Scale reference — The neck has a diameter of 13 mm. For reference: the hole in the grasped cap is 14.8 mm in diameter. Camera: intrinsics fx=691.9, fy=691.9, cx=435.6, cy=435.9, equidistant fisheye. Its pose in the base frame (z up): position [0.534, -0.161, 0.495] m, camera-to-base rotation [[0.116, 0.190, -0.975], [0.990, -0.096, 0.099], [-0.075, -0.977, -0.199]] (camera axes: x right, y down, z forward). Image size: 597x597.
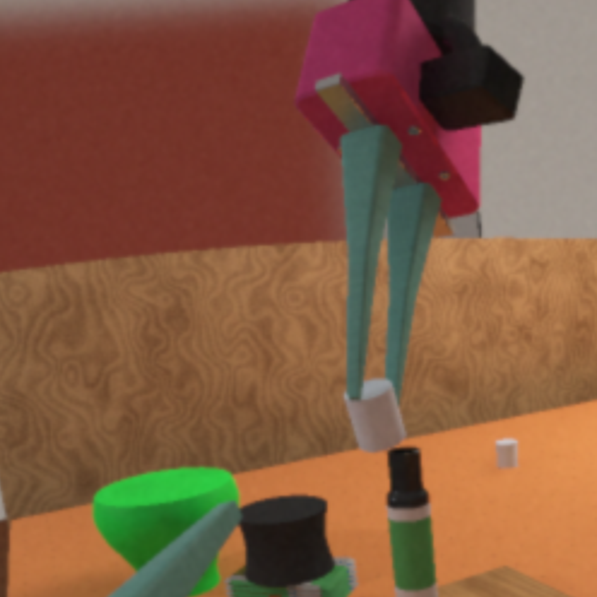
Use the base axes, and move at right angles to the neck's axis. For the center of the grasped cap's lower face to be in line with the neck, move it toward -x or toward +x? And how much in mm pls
Can't tell exactly from this view: somewhere between 1.0 mm +x and 19.0 mm +x. I'd look again from closer, or from another side.
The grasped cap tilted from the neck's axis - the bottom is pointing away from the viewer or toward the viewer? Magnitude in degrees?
Away, 14°
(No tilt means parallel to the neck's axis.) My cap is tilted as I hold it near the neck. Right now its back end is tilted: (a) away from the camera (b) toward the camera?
b
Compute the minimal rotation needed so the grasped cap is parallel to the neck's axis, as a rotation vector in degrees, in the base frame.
[-10, -14, 0]
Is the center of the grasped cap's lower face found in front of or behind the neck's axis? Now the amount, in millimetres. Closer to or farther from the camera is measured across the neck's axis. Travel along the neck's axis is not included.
Unclear from this view: probably between 8.0 mm in front and 10.0 mm behind. A closer look or another angle would help.
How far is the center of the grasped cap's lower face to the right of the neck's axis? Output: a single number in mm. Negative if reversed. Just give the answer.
-7.8
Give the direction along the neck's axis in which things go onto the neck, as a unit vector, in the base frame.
[0.00, 0.00, -1.00]
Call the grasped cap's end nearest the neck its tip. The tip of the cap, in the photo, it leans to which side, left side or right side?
right
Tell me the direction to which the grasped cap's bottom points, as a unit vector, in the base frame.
[-0.24, 0.17, -0.96]
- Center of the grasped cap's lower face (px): (382, 440)
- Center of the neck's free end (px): (403, 450)
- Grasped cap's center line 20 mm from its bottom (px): (369, 394)
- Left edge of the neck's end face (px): (386, 451)
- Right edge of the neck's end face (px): (420, 448)
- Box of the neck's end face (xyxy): [386, 446, 420, 454]
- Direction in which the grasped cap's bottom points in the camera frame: [0.22, 0.87, 0.44]
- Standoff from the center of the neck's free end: 3.8 mm
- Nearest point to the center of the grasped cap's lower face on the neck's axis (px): (402, 440)
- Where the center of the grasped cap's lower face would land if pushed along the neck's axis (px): (383, 450)
